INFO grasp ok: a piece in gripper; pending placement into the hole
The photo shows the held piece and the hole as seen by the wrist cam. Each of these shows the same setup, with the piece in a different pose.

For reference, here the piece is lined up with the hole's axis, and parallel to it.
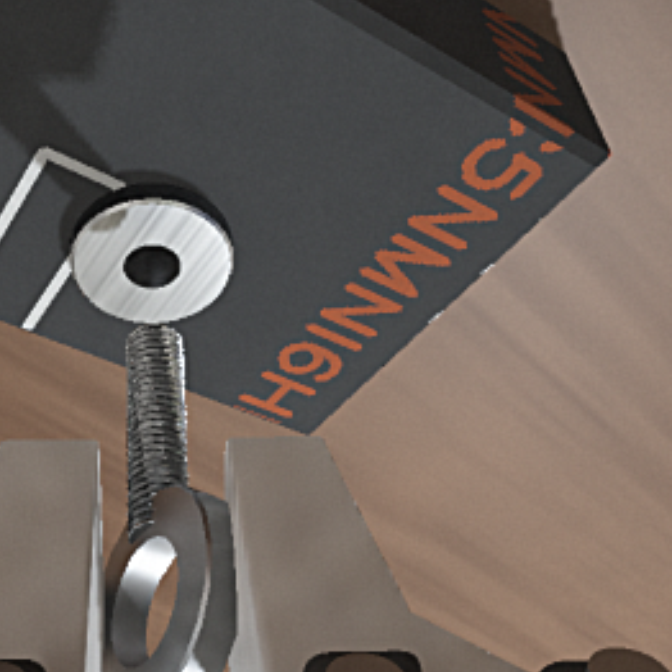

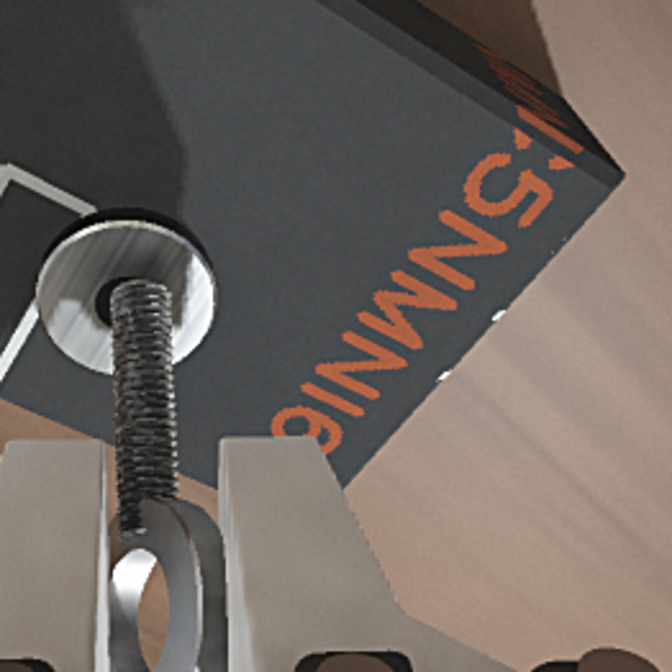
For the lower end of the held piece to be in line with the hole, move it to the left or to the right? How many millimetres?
1.4 mm left
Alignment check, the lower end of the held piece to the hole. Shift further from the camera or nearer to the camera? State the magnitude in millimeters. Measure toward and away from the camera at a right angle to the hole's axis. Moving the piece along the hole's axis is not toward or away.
2.3 mm further
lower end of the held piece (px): [140, 293]
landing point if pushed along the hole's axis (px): [140, 284]

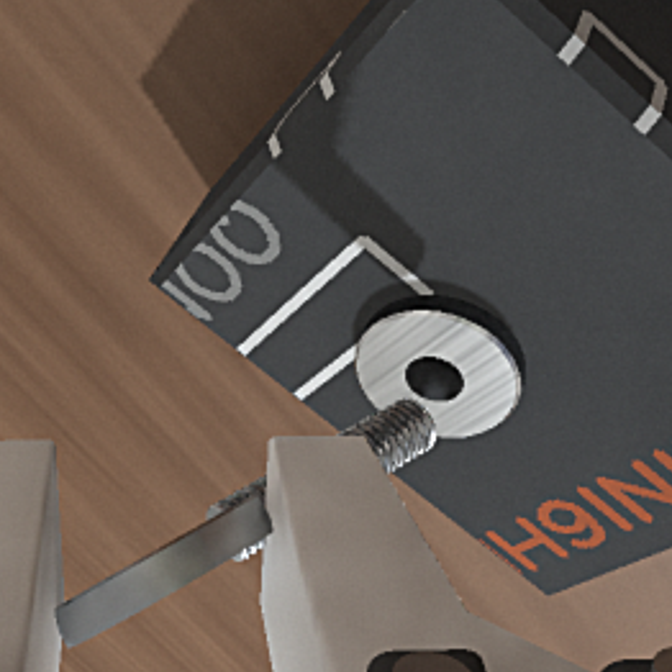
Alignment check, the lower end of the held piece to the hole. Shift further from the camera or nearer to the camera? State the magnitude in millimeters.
3.3 mm further
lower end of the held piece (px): [415, 423]
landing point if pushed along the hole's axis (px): [440, 358]
